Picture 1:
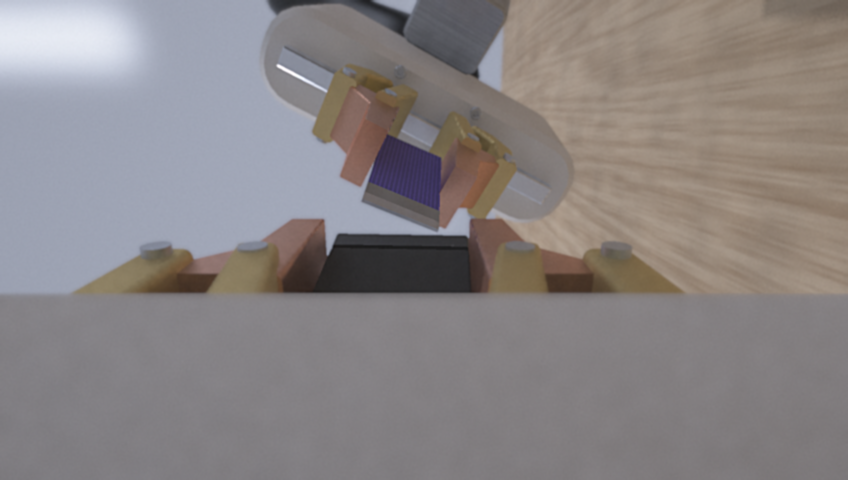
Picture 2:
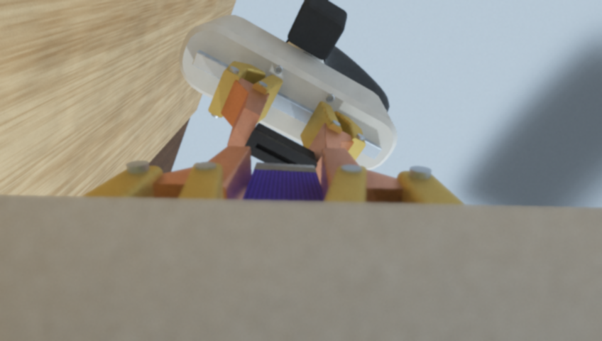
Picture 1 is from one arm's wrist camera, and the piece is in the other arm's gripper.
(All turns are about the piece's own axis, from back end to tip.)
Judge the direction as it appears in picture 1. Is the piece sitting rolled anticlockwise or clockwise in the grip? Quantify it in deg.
anticlockwise, 2.9°

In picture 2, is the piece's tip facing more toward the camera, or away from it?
away

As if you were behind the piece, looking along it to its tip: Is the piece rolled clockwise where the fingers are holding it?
yes
